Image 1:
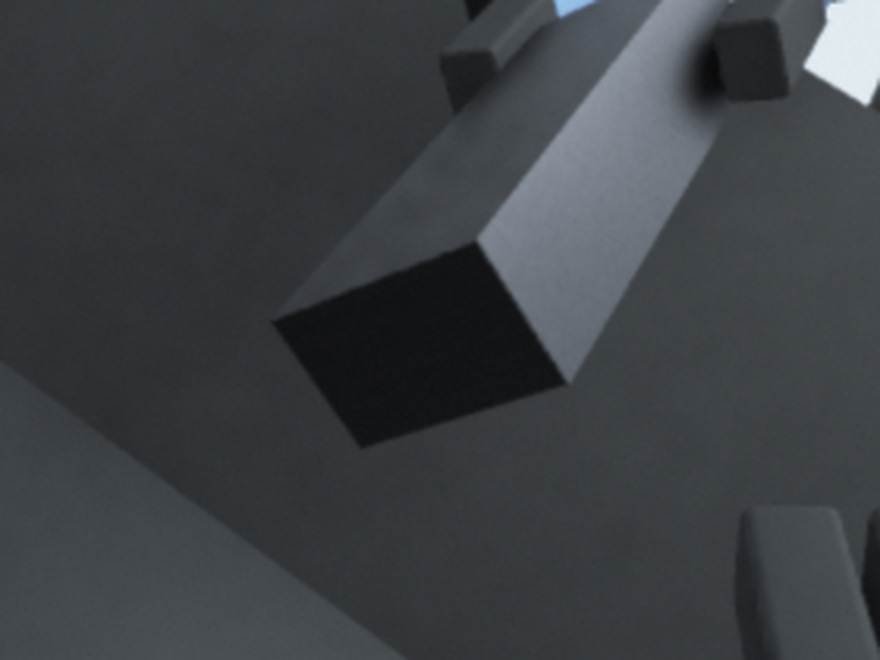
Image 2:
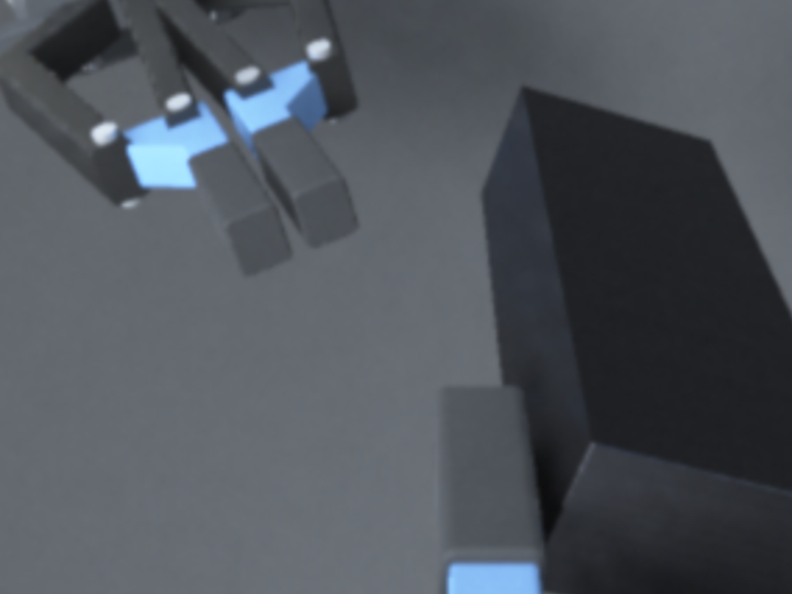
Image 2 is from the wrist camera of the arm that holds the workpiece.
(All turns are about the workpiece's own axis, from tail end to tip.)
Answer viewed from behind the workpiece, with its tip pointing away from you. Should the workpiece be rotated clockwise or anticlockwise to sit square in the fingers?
Anticlockwise

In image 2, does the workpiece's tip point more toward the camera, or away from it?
Away

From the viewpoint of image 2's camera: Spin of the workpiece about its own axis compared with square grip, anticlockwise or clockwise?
Clockwise

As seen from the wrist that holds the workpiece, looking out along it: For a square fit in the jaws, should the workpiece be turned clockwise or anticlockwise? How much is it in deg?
17 degrees anticlockwise

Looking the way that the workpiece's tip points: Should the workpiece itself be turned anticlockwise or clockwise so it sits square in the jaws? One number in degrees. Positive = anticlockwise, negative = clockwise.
17
